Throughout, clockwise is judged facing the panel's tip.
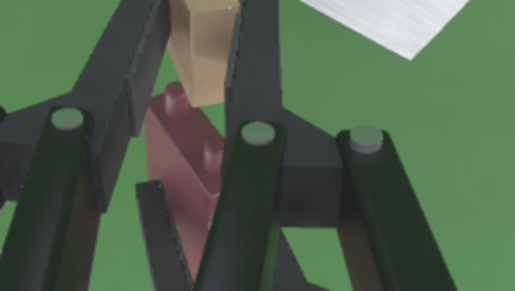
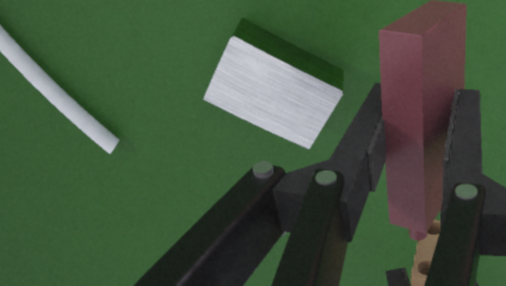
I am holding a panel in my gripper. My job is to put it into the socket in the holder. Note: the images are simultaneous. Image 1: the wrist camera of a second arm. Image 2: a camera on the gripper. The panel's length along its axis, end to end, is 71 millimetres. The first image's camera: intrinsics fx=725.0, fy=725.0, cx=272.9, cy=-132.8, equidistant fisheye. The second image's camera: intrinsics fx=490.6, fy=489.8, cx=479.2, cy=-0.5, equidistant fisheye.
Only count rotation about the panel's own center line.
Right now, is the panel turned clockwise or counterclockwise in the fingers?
counterclockwise
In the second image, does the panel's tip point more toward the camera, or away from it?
away
